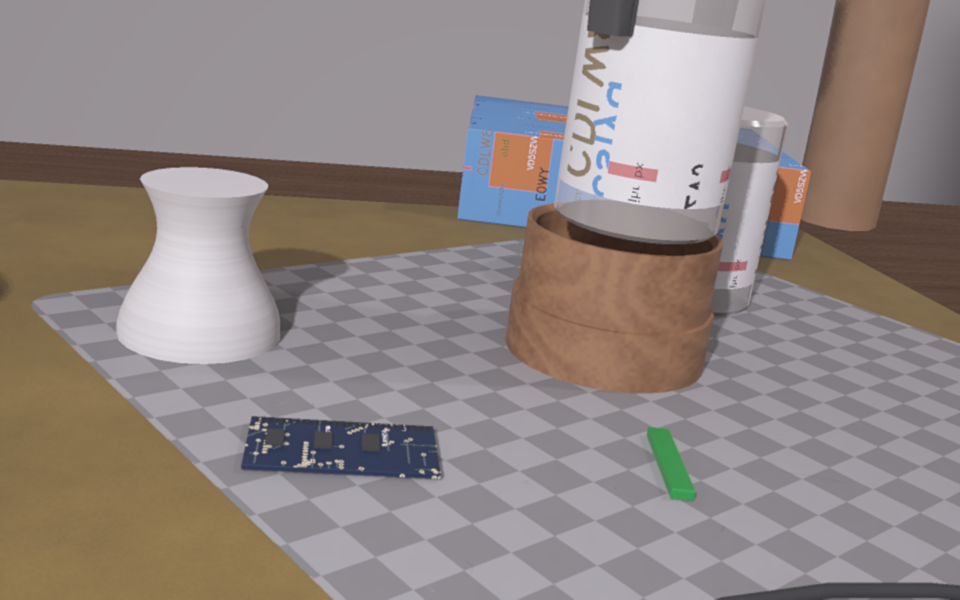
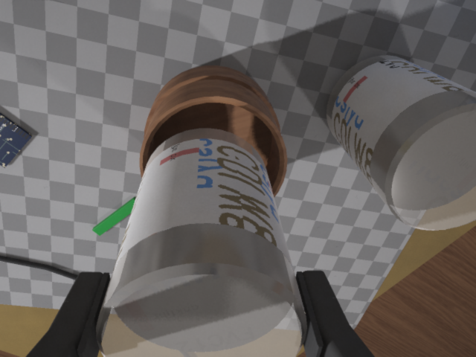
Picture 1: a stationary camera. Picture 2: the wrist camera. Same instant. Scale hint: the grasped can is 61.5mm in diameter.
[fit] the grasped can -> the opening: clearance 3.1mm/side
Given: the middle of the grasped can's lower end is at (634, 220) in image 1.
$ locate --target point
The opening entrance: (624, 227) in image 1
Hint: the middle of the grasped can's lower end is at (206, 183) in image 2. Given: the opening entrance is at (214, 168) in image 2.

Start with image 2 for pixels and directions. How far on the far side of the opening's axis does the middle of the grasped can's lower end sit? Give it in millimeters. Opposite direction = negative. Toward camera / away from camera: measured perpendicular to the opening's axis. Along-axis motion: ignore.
+5.9

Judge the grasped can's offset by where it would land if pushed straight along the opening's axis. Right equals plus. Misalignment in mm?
-4.2 mm

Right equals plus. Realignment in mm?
4.2 mm

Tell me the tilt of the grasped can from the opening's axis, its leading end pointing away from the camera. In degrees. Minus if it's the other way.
-1
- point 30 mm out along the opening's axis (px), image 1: (637, 149)
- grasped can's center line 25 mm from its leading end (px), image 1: (646, 154)
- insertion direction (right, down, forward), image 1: [-0.12, 0.94, 0.32]
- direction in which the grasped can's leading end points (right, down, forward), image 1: [-0.12, 0.93, 0.34]
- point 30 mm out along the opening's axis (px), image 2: (216, 201)
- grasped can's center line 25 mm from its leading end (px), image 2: (206, 212)
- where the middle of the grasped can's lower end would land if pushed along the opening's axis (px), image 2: (206, 178)
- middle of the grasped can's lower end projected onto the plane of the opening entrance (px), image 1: (632, 232)

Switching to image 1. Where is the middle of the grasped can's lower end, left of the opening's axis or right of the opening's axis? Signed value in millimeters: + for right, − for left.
+3.3

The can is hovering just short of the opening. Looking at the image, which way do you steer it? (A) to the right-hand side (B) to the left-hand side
B
